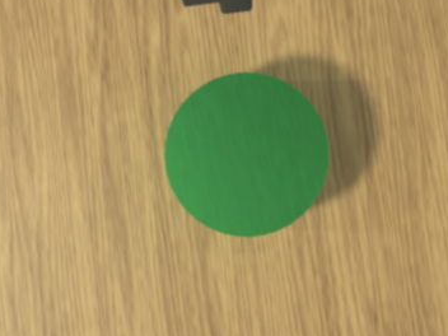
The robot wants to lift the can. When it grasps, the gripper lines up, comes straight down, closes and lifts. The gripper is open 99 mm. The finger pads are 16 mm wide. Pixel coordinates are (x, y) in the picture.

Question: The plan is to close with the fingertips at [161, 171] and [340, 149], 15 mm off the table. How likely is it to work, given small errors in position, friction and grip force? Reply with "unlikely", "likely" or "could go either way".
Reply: likely
